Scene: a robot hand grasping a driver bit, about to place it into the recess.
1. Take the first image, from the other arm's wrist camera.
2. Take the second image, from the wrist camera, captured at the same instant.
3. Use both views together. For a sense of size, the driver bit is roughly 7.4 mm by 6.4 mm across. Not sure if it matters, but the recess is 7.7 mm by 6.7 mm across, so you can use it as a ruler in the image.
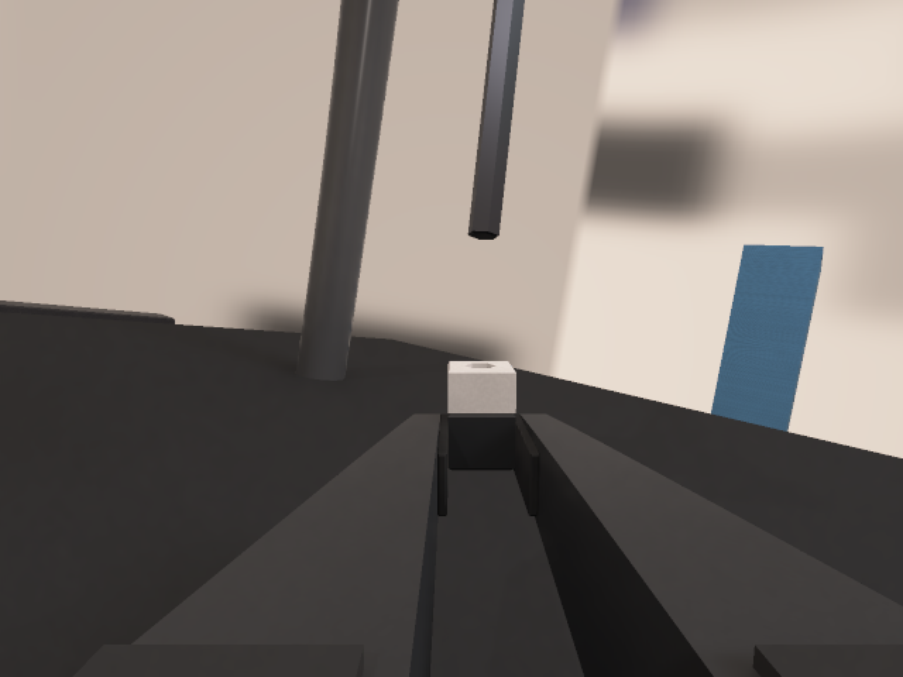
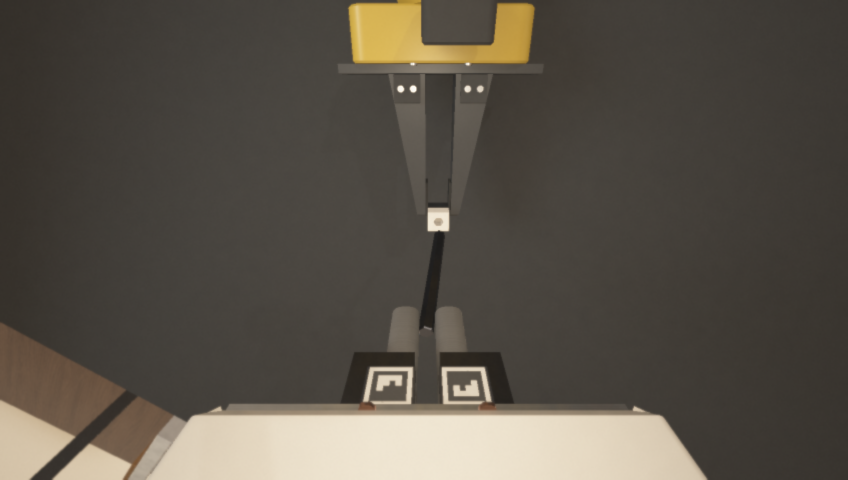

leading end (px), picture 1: [483, 236]
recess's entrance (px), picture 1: [480, 365]
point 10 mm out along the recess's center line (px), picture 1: [480, 324]
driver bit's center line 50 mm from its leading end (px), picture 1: [506, 20]
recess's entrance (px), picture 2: [438, 222]
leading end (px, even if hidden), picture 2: [439, 234]
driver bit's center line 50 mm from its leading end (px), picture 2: [432, 284]
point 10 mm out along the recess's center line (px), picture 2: [438, 227]
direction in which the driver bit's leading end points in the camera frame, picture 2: [0.11, -0.55, 0.83]
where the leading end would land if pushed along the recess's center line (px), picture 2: [438, 216]
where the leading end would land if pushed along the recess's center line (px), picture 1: [482, 368]

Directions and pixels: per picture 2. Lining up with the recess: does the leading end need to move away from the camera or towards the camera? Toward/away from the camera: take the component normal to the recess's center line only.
away

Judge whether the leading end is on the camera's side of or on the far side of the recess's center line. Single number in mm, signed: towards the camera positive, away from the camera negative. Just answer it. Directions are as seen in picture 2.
4.2

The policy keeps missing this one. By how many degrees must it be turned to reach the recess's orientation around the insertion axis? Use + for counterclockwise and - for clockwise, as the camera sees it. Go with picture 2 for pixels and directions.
18°

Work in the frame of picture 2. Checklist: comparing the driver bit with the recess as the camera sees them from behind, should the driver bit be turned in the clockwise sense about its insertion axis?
No

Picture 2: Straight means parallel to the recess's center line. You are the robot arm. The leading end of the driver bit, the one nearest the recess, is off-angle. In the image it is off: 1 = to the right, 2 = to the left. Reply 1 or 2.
1

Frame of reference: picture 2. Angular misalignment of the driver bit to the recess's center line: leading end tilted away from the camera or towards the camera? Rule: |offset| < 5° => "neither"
towards

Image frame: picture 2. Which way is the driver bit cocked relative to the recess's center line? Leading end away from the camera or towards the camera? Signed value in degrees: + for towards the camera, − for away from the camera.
7

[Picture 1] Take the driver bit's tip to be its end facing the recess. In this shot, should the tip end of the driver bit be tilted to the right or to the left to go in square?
It should be tilted to the right.

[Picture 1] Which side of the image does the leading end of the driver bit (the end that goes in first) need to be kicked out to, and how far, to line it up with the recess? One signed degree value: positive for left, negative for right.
-6°
